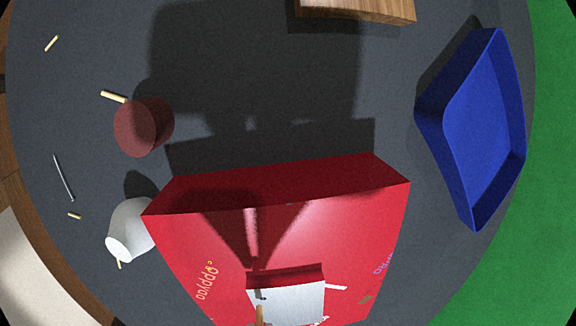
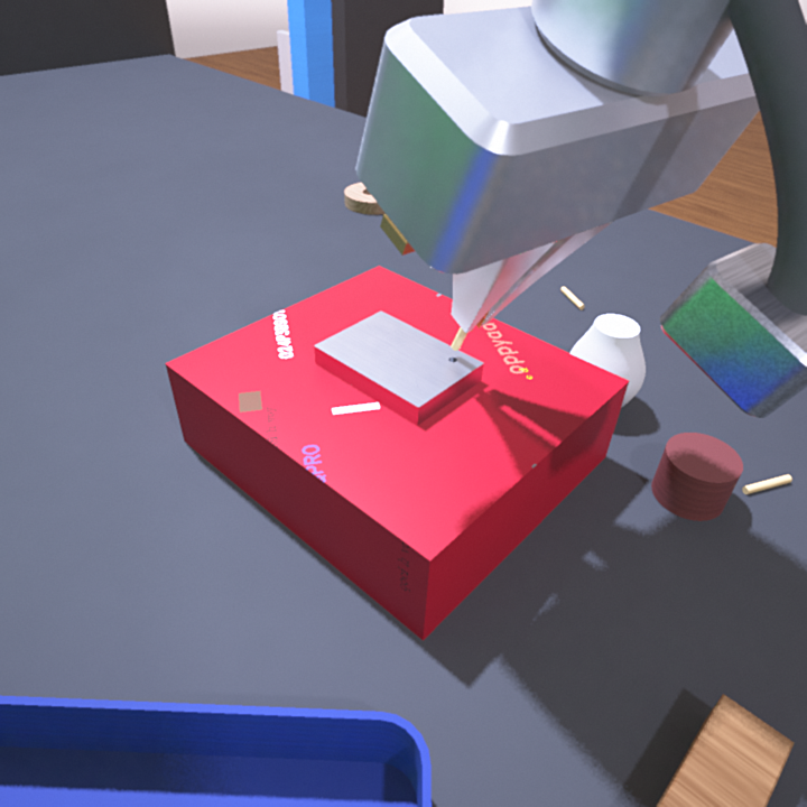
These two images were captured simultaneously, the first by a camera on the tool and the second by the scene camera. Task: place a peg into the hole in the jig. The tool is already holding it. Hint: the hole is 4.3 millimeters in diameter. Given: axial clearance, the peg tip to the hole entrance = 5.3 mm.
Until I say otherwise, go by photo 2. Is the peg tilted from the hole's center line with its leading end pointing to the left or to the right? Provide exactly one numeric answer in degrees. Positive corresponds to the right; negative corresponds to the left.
-15
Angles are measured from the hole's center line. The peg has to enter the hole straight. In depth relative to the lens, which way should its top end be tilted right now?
Away from the lens
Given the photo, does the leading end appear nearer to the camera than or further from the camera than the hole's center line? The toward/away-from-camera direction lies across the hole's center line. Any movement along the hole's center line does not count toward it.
further
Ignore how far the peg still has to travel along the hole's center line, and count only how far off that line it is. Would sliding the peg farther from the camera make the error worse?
Yes
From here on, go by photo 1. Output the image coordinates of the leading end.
[259, 306]
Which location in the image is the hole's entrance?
[263, 298]
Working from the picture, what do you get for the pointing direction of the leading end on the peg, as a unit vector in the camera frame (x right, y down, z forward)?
[-0.13, 0.02, 0.99]
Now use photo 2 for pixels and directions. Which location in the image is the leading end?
[455, 347]
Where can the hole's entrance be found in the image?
[452, 359]
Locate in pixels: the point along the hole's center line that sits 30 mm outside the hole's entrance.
[458, 304]
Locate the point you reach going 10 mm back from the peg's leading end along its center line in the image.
[462, 334]
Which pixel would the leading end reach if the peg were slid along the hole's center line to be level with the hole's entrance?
[454, 356]
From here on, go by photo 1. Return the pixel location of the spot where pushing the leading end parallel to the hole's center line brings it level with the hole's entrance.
[259, 299]
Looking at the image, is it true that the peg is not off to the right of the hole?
Yes
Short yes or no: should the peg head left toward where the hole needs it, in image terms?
No
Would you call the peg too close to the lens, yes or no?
No
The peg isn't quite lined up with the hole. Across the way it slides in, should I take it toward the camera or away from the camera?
toward
